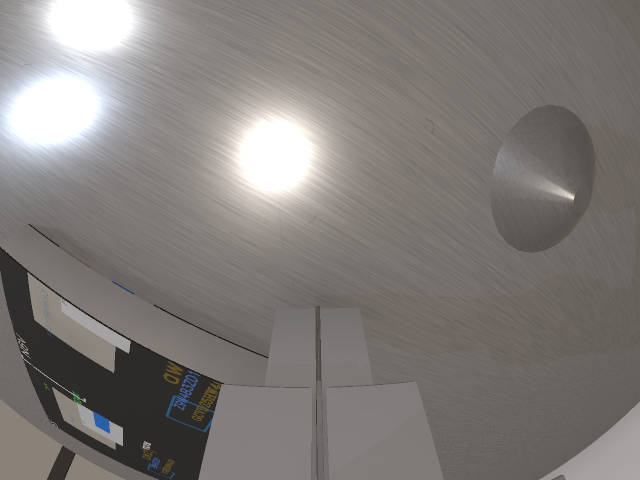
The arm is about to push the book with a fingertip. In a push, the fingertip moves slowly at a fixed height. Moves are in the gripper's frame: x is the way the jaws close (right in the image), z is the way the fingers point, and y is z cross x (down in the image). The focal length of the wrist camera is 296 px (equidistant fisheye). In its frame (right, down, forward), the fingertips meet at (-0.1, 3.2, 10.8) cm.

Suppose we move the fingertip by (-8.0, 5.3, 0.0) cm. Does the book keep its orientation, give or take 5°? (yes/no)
yes

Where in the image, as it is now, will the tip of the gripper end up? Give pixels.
(169, 391)
